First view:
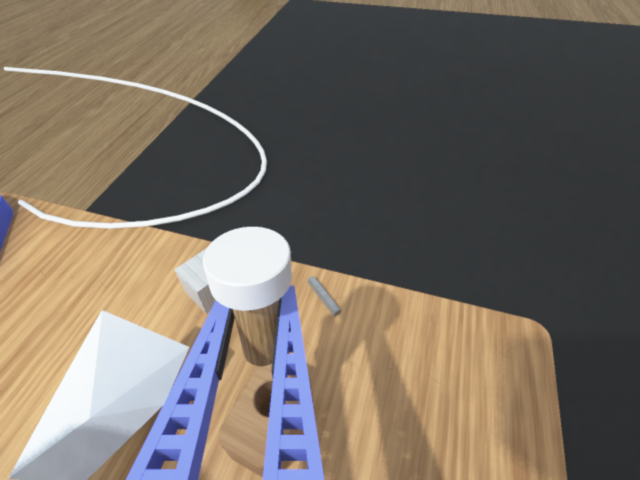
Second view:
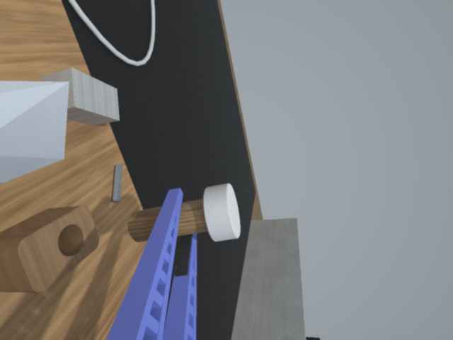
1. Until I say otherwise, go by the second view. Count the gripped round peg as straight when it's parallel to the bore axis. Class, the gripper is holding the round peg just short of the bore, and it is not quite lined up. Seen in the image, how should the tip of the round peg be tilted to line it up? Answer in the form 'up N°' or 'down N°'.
up 6°
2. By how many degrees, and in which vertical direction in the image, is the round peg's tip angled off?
6° down
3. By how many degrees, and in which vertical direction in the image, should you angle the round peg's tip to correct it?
6° up
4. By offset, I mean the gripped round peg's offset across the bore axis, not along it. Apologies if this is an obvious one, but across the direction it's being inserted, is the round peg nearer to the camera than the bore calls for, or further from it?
further
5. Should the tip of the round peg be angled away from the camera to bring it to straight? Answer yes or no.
yes
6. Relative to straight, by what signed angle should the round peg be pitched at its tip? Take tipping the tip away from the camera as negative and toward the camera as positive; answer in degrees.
-5°
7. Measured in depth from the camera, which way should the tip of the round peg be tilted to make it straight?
Away from the camera
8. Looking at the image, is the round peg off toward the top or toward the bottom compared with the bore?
It's off toward the top of the image.
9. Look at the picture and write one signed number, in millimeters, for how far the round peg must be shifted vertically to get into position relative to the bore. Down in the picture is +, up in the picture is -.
+5 mm
